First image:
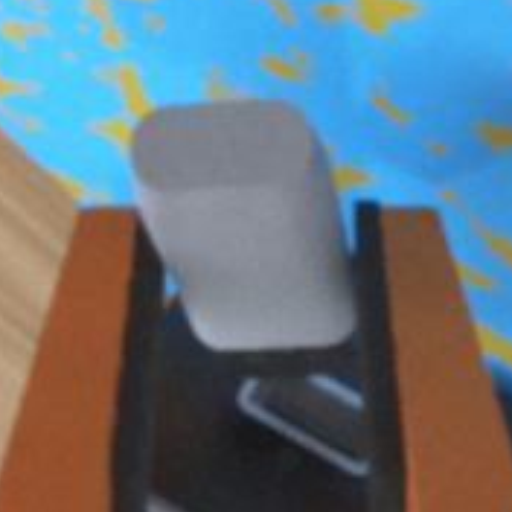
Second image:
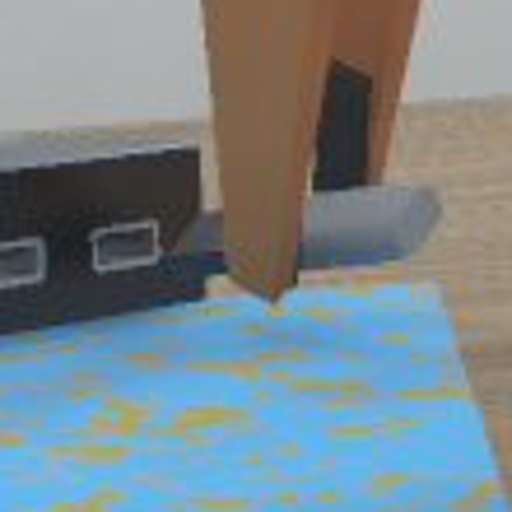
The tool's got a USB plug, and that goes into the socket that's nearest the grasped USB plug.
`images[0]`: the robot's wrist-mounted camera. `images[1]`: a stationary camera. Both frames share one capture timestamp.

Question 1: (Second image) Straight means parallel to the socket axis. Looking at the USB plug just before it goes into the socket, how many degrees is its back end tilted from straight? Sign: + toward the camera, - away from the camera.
-6°
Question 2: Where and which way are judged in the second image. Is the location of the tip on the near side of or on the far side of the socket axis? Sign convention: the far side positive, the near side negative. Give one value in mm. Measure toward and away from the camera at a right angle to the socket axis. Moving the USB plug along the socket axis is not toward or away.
3.0
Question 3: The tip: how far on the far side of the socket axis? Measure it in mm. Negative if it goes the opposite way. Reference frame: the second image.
3.0
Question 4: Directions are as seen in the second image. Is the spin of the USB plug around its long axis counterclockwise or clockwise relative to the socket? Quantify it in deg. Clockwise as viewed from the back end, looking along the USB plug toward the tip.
Counterclockwise, 29 deg
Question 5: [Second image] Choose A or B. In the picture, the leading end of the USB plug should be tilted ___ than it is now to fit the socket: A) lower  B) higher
B
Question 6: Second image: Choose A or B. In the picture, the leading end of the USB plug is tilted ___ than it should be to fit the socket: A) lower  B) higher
A
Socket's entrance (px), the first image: x=315, y=410
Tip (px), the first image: x=292, y=353
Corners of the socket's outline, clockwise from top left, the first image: x=271, y=356, x=385, y=421, x=362, y=467, x=246, y=400
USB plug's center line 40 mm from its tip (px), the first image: x=229, y=169
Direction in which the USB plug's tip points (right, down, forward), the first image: [0.13, 0.58, 0.81]
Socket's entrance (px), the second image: x=125, y=246
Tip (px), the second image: x=189, y=245
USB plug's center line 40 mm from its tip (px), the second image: x=395, y=223
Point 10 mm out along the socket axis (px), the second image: x=170, y=247
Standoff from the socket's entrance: 11.0 mm
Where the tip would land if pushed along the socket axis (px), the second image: x=140, y=244
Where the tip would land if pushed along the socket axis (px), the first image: x=288, y=394
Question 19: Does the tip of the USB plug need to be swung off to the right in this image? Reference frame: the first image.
No.
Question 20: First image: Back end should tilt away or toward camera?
away
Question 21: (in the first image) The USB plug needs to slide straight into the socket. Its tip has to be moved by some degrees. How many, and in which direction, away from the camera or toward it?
2 degrees, toward the camera.
